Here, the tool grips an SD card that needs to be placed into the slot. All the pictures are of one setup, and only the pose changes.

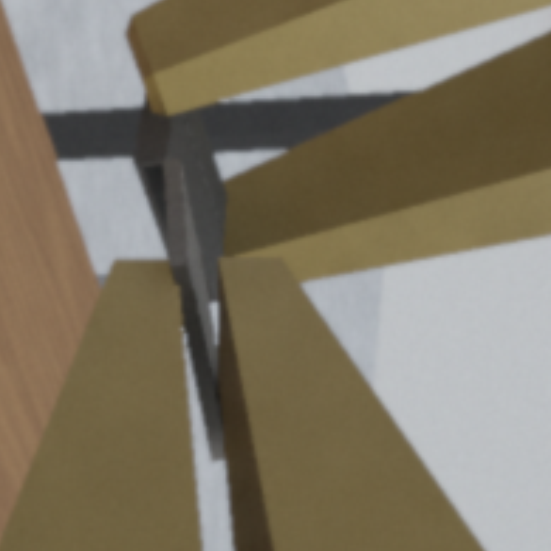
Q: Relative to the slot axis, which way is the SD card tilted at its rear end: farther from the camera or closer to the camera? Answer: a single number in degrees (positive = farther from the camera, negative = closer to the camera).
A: -18.5
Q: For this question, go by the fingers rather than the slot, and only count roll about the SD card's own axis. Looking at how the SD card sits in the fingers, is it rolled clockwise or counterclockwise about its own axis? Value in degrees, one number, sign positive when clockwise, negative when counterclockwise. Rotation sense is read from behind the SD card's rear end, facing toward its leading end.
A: -10.6
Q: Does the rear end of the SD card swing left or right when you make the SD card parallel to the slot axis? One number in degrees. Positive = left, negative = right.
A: 4.6
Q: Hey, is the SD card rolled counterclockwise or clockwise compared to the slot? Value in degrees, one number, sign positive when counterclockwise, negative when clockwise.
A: -4.1

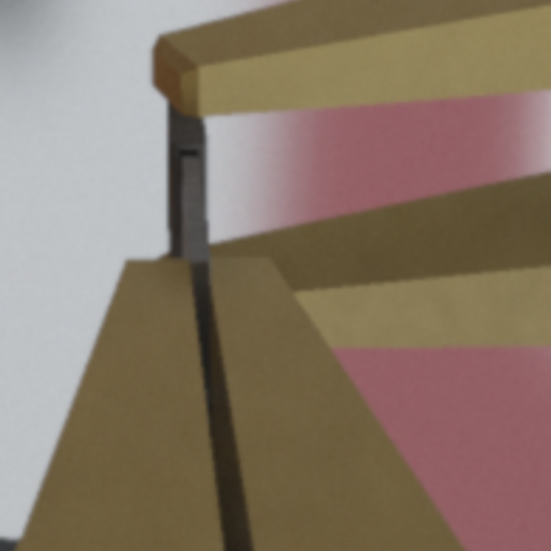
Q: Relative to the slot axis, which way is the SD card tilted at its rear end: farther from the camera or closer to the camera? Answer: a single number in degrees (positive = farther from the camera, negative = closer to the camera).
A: 0.0
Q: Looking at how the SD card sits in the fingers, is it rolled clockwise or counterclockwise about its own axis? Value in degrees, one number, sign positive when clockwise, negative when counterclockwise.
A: 0.0
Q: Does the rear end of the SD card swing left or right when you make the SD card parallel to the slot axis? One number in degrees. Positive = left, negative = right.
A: 0.0
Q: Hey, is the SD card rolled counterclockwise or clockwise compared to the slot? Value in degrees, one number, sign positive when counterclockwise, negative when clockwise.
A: 0.0

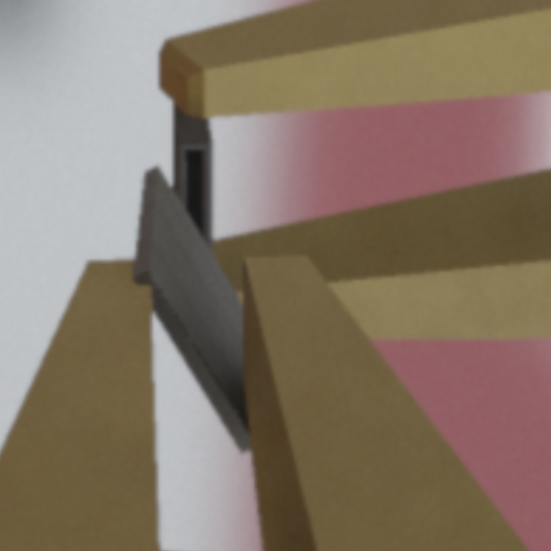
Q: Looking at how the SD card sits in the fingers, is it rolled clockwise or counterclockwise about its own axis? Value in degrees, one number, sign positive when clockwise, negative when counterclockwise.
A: -29.4
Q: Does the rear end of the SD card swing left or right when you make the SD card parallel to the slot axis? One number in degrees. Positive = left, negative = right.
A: -2.7
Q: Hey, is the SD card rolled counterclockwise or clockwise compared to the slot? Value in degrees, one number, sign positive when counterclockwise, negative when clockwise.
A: 29.4

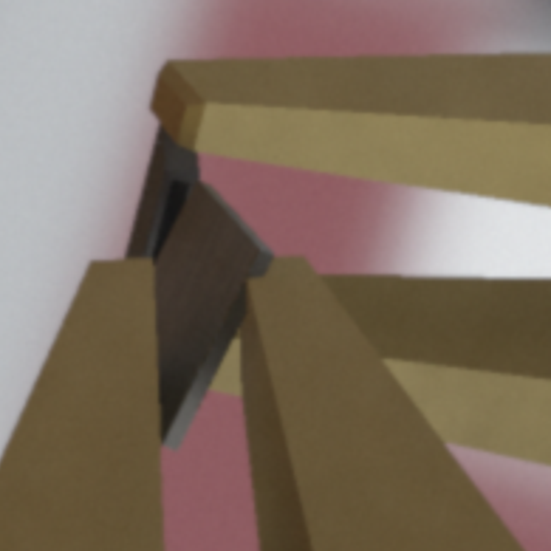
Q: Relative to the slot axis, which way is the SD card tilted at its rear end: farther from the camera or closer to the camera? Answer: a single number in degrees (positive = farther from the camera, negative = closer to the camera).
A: -7.0
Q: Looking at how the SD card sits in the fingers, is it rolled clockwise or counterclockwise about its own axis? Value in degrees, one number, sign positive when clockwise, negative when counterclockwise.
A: 27.6
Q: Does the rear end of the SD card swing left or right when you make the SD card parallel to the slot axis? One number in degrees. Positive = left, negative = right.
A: 10.1
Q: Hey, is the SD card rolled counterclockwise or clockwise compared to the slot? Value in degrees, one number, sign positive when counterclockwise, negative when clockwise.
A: -13.8

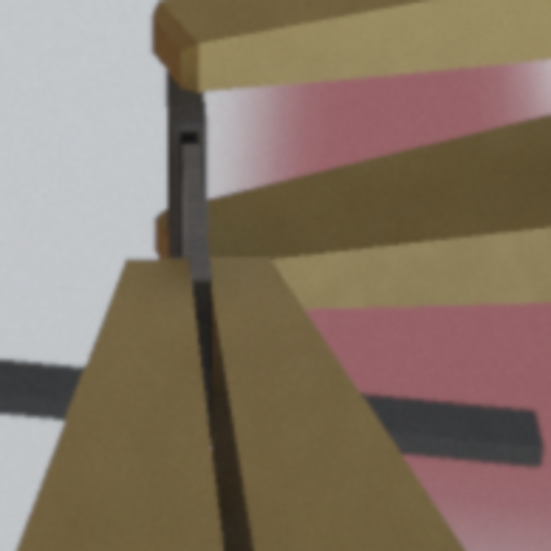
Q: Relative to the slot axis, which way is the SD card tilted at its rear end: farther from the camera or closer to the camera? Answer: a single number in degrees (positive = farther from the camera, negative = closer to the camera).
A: -0.1
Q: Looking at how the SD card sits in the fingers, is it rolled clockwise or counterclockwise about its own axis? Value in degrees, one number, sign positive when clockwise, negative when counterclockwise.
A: 0.0
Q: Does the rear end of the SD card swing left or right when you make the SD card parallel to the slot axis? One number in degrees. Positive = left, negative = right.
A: 0.1
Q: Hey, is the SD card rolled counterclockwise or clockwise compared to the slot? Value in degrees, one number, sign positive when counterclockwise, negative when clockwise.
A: 0.0

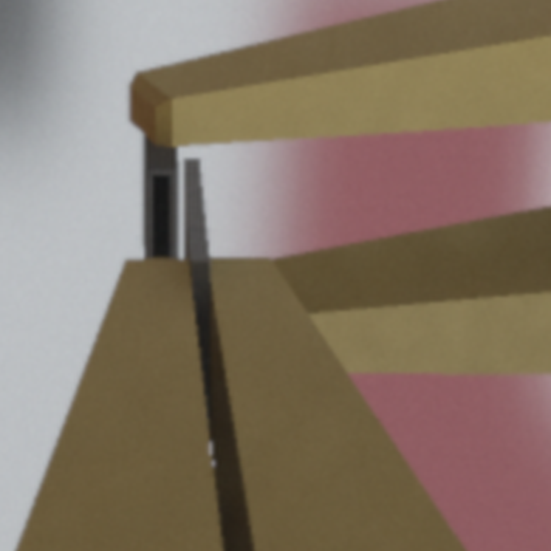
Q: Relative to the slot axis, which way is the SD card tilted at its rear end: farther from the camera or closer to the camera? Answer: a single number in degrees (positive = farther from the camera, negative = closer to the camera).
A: 2.7
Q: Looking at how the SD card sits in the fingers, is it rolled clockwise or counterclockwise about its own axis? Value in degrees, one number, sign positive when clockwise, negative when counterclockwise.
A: 0.0
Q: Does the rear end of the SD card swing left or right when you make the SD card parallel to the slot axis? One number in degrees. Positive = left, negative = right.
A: -0.7
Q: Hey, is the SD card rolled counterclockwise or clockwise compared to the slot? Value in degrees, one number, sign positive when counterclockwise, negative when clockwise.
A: 0.3

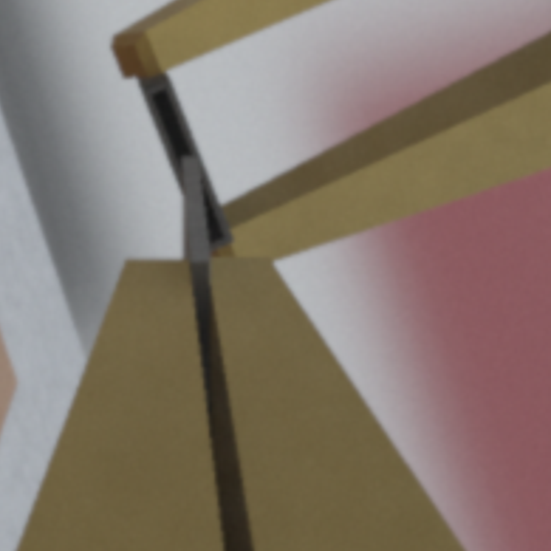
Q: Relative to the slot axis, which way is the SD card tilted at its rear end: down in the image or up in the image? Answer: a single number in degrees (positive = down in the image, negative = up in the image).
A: 11.3
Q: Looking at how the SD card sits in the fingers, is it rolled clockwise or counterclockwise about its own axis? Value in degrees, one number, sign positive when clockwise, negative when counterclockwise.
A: 0.0
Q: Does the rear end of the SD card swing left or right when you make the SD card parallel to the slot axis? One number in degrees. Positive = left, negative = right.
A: -2.1
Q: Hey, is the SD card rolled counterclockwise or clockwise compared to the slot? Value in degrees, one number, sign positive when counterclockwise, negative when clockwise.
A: -20.5

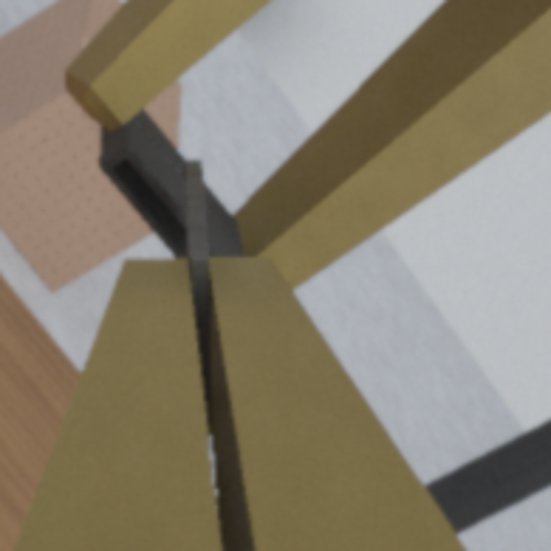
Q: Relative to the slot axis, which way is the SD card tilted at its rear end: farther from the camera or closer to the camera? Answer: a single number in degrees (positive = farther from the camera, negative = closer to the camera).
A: -2.2
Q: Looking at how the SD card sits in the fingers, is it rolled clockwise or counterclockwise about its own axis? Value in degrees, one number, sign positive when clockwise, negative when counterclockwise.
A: 0.0
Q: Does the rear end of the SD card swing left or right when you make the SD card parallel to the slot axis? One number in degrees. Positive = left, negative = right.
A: -1.5
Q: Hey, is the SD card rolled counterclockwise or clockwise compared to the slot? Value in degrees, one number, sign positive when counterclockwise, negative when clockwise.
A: -37.3
